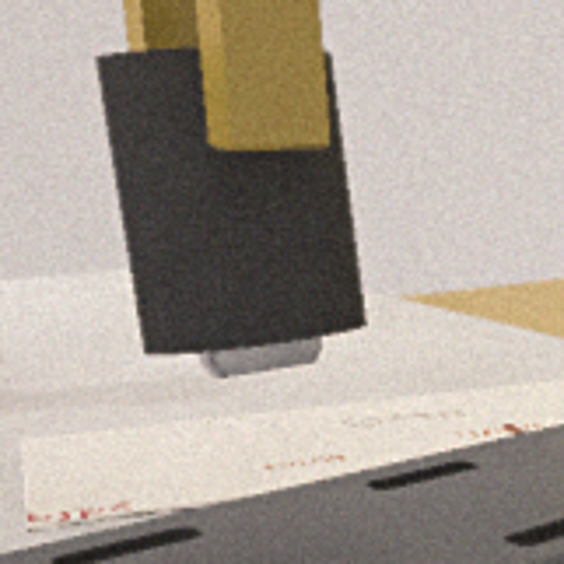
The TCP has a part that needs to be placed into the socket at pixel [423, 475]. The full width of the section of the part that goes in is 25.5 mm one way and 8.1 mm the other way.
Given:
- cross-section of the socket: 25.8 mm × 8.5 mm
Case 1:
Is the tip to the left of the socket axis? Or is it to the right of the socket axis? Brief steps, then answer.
Tip at (264, 369), socket at (423, 475)
Gap along the axis ≈ 22.8 mm
Pushed straight in, it lands at (273, 470)
Its miss has a component of 149.0 px to the left
Scale that way ≈ 4.76 px/mm
Offset = 149.0 / 4.76 = 31.3 mm
Final answer: left
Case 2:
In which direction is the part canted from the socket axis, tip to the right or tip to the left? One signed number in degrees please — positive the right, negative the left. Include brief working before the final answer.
Tip at (264, 369)
30 mm back along its center line: (244, 230)
If it were straight, that would be at (252, 230)
The difference has a component of 9.1 px to the left
At about 5.04 px/mm, that's 9.1 / 5.04 = 1.8 mm
Its upper end leans asin(1.8 / 30) = 3° that way, so its tip points to the right
Final answer: 3
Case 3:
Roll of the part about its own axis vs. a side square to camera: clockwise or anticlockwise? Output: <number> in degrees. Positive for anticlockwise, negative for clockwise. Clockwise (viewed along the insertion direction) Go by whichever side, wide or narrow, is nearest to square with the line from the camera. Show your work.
Across its tip, its midline runs from (212, 377) to (314, 361)
Square to the camera, that would run from (209, 375) to (318, 362)
So it's rolled about 19° anticlockwise
Final answer: 19
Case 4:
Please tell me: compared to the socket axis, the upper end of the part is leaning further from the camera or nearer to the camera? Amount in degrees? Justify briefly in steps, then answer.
If it were straight, the part would be seen about 78° from end-on
It's seen about 83° from end-on
Its upper end leans 83 - 78 = 5° further from the camera, so its tip points nearer to the camera
Final answer: 5° further
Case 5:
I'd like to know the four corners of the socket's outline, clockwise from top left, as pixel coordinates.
(360, 483), (461, 459), (483, 466), (381, 492)
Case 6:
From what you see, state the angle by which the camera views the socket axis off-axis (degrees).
73
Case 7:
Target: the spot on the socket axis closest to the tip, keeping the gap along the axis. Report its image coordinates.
(417, 373)
